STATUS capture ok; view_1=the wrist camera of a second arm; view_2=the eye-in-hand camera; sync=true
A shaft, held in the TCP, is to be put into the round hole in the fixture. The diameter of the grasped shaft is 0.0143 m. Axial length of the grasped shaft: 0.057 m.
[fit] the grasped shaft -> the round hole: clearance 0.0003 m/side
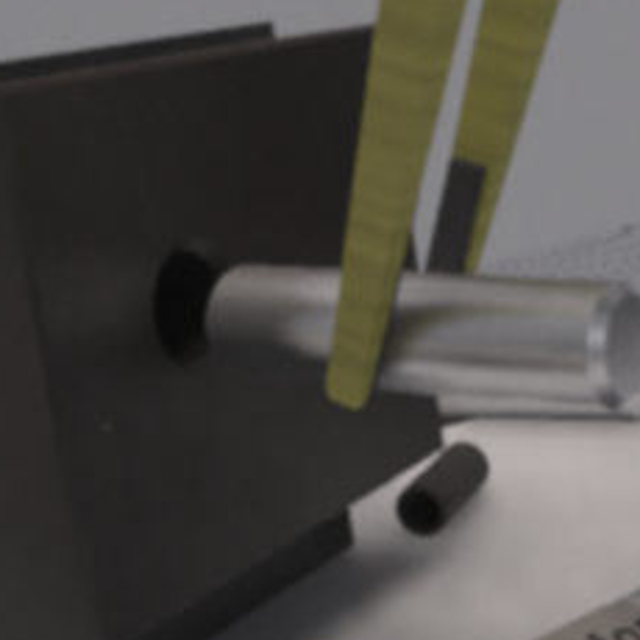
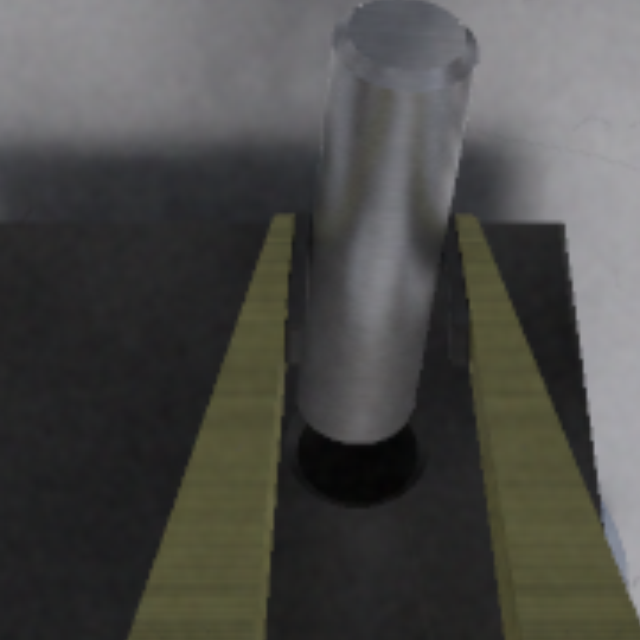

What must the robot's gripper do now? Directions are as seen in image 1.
Tilt the shaft's back end 4° up in the image and 4° away from the camera, pivoting on its tip. Move the shaft 2.1 mm up in the image and 0.9 mm towards the camera. Then push it straight in.
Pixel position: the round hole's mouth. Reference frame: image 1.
[197, 306]
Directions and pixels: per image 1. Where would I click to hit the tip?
[236, 320]
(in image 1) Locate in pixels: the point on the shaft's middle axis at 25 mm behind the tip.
[394, 331]
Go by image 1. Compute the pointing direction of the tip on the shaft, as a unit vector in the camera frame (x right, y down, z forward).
[-0.80, -0.03, 0.60]
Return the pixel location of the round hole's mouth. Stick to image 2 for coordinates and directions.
[357, 443]
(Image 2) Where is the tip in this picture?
[353, 401]
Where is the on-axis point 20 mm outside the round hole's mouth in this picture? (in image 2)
[357, 344]
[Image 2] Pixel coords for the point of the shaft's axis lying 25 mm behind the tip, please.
[374, 258]
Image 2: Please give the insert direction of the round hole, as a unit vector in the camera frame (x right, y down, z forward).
[0.00, 0.72, 0.70]
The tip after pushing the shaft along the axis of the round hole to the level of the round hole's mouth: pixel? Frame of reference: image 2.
[353, 428]
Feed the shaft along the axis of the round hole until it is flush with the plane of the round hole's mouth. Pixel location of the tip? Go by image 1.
[202, 322]
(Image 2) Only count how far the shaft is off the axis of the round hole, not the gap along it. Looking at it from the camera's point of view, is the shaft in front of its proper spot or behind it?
behind
